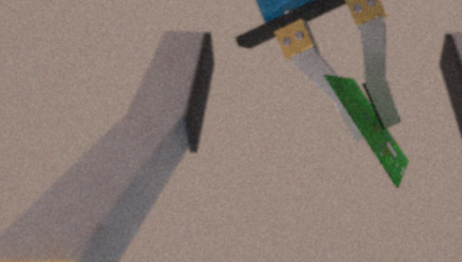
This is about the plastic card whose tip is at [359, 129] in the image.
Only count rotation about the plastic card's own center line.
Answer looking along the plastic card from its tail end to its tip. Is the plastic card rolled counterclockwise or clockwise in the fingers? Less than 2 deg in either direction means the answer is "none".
clockwise
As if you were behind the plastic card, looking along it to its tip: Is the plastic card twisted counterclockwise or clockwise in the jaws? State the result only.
clockwise
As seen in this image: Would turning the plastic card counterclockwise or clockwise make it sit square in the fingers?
clockwise
